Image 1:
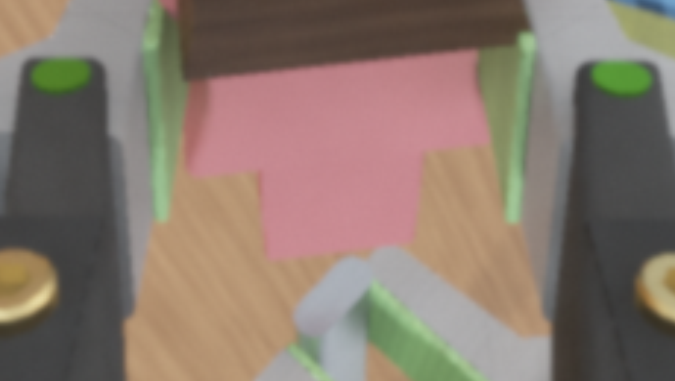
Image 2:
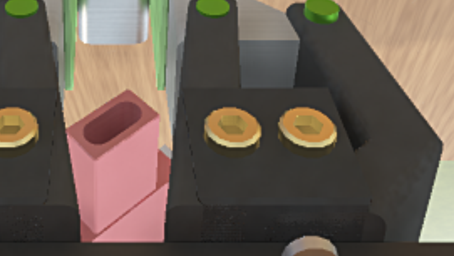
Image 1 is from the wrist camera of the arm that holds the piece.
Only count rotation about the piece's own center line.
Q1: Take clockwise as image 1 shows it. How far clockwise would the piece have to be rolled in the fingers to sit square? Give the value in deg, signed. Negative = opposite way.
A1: 8
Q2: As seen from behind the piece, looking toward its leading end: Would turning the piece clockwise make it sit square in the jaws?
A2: Yes
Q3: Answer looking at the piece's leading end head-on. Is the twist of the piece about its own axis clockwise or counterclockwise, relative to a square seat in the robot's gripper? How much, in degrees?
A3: Clockwise, 8°
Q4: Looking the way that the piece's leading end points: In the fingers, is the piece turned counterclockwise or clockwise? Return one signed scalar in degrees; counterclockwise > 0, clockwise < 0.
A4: 8
